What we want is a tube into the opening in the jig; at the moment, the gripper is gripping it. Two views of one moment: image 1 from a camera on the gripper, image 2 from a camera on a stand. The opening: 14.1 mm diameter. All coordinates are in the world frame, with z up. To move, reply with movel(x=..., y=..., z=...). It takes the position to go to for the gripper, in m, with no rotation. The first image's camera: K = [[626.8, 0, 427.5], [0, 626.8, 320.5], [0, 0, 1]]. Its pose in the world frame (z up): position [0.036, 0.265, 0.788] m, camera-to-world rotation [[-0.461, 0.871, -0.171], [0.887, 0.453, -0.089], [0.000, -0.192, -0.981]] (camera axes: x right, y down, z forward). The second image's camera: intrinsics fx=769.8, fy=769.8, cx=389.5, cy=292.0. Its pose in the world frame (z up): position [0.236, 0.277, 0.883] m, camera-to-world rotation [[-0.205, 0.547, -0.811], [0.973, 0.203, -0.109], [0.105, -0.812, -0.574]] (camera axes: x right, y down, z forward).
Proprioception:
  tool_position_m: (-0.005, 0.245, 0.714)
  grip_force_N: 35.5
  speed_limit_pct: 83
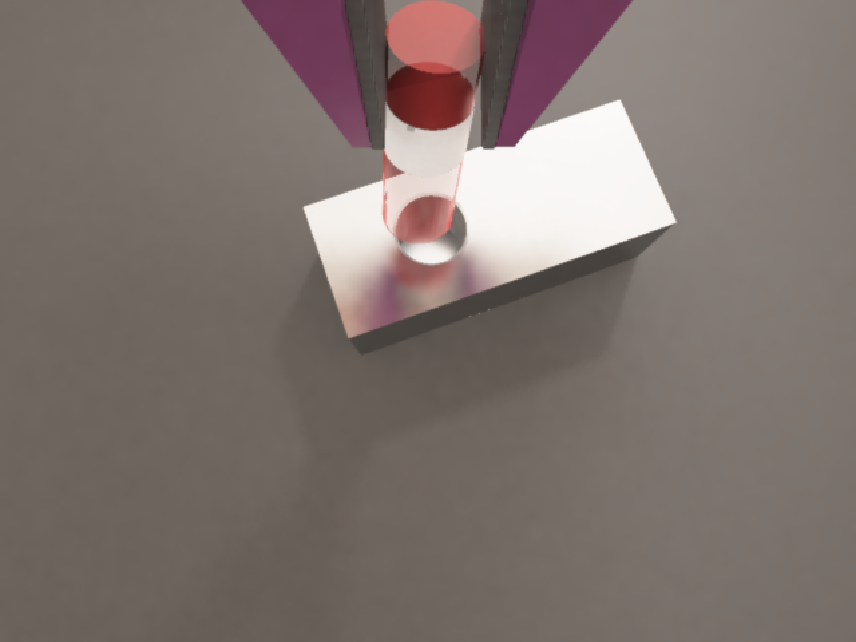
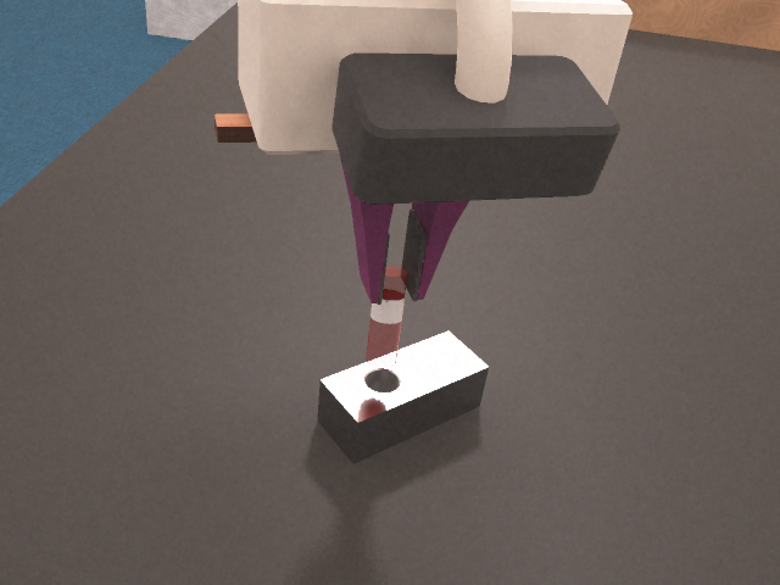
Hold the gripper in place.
movel(x=-0.005, y=0.245, z=0.714)

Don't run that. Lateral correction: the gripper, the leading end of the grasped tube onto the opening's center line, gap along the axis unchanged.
movel(x=-0.008, y=0.246, z=0.714)
